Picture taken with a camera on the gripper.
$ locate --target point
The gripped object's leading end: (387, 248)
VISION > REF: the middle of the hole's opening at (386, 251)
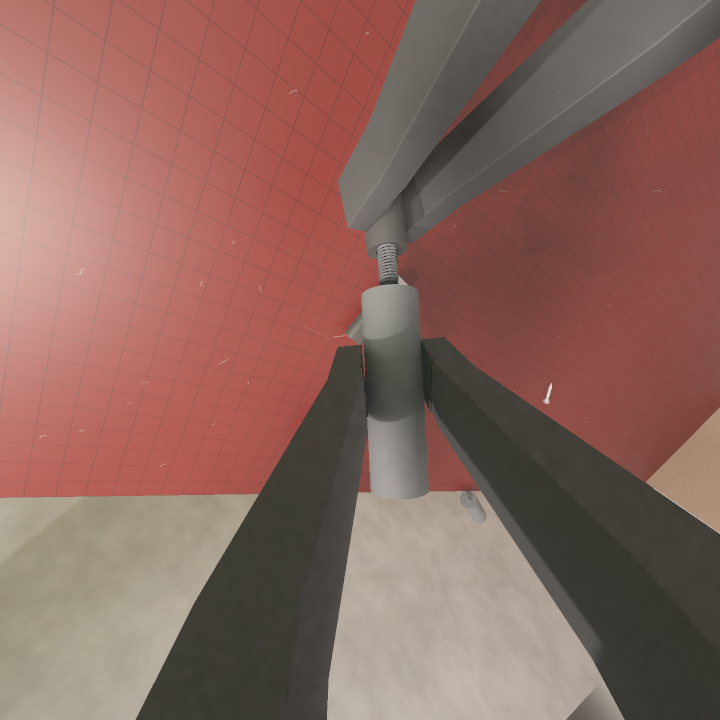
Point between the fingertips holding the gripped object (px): (392, 367)
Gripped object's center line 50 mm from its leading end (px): (393, 370)
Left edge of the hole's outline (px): (376, 252)
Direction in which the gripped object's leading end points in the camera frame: [-0.04, -0.99, 0.12]
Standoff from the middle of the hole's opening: 0.4 mm
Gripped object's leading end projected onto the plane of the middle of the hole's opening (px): (387, 246)
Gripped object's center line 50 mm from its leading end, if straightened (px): (399, 370)
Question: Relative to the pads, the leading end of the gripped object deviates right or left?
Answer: Right
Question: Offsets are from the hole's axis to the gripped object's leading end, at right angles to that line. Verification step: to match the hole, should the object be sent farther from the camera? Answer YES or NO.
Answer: YES
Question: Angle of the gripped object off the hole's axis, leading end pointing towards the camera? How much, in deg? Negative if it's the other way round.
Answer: -4
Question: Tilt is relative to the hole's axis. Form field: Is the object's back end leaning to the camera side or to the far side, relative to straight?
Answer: The back end leans 4° to the camera side.
